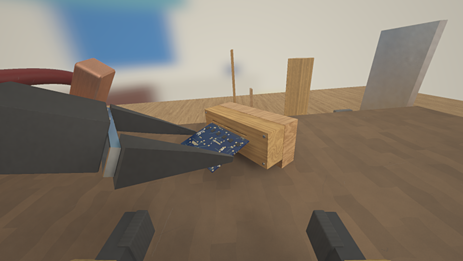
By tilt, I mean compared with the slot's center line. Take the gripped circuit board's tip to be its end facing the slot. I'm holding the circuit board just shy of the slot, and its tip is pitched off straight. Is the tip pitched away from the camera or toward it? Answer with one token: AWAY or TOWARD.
TOWARD

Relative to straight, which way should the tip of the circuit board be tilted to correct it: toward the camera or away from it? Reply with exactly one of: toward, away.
away

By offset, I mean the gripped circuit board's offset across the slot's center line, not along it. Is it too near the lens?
Yes

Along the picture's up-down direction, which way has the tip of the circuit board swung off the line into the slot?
Upward

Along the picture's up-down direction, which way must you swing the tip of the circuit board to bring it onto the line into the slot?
Downward

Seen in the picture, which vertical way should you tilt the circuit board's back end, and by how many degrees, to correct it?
Up, 14°

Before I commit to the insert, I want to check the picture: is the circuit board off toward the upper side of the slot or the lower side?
It's off toward the lower side in the picture.

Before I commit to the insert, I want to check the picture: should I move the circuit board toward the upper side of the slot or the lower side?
Move it toward the upper side in the picture.

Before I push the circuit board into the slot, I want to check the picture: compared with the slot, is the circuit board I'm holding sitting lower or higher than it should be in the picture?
lower
